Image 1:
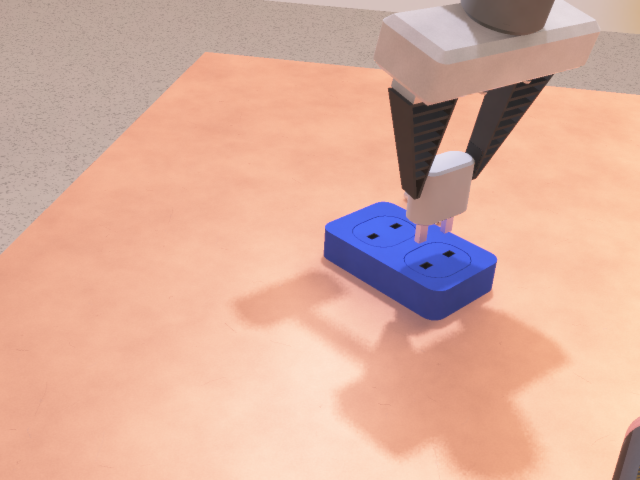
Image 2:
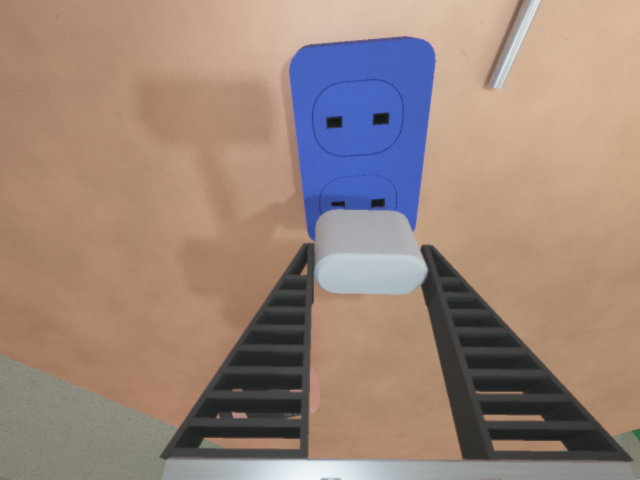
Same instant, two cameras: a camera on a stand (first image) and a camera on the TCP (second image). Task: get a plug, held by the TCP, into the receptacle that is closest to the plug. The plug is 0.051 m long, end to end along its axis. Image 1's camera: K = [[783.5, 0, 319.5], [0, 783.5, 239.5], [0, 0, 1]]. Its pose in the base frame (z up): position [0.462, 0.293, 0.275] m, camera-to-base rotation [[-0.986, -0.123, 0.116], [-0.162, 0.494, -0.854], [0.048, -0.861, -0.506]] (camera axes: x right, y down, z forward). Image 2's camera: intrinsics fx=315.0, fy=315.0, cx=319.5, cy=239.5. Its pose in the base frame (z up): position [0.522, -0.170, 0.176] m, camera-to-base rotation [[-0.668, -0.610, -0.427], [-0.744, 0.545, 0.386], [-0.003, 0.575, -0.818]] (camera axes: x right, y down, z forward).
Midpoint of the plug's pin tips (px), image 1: (433, 236)
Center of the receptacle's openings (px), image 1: (437, 259)
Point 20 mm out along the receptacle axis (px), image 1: (441, 231)
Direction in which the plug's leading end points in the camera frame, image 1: [-0.05, 0.86, 0.52]
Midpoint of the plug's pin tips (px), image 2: (358, 209)
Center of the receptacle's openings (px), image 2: (357, 204)
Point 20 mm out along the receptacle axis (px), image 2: (361, 223)
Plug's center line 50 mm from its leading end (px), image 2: (370, 276)
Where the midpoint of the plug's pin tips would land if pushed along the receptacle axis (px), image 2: (356, 196)
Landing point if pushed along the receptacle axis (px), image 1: (430, 256)
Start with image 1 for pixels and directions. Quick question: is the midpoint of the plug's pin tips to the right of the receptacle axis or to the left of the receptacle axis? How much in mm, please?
Left, 4.7 mm
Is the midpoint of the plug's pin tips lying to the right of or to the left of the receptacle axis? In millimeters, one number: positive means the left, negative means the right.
+4.7
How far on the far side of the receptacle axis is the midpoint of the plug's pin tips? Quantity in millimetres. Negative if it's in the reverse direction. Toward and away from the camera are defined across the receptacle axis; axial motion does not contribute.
+2.1
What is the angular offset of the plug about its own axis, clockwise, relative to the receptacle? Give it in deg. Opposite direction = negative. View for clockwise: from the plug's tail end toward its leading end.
+5
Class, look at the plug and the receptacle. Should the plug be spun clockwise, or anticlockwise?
anticlockwise
